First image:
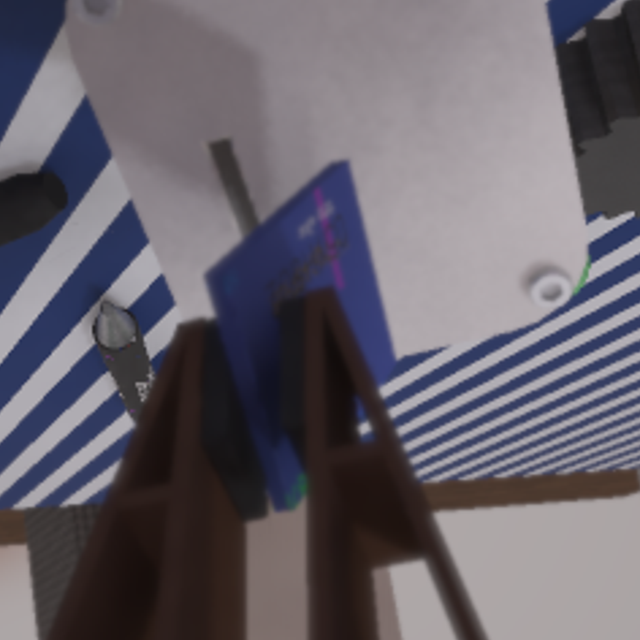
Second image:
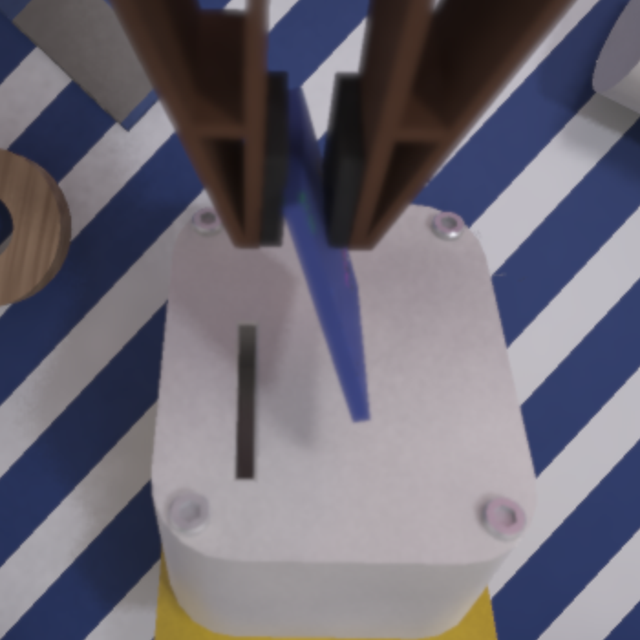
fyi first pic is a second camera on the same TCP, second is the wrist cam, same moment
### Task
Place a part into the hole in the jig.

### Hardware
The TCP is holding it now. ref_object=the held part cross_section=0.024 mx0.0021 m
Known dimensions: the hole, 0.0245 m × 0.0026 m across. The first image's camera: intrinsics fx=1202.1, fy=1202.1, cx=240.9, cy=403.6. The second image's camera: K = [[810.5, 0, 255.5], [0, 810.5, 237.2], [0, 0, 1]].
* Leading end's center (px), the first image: (365, 264)
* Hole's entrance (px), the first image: (250, 231)
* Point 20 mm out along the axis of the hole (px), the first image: (239, 322)
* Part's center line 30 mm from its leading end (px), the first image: (258, 388)
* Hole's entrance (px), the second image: (246, 395)
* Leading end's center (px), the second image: (355, 349)
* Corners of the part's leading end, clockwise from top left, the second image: (343, 289), (358, 286), (370, 421), (353, 424)
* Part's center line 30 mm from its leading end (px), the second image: (297, 156)
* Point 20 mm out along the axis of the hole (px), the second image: (247, 314)
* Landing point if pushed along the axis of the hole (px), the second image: (345, 400)
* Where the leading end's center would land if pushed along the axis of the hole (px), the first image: (363, 206)
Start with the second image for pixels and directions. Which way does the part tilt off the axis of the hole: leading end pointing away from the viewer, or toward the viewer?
Toward
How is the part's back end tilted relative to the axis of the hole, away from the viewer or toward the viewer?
Away
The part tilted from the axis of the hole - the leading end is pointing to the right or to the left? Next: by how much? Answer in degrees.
Right, 19°
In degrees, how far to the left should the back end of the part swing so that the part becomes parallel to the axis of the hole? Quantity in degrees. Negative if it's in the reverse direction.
-19
